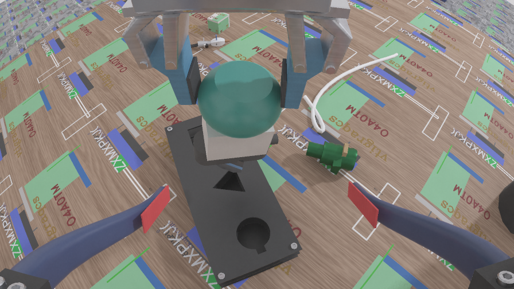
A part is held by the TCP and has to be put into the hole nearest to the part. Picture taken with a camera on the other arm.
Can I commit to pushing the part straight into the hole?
No. Swing the part's tail end 8° left and 5° away from the camera, pivoting on its tip. Twist it 11° counterclockwise, as seen from its tail end. Then slide it straight in.
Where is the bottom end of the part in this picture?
(228, 166)
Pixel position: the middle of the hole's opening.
(230, 181)
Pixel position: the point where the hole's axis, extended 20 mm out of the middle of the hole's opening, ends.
(228, 171)
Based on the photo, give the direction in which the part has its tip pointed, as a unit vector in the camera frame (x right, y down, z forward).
[-0.16, 0.52, 0.84]
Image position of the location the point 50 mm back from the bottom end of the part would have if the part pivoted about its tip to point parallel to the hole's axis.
(222, 131)
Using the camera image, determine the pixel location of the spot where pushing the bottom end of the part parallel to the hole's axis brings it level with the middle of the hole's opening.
(230, 181)
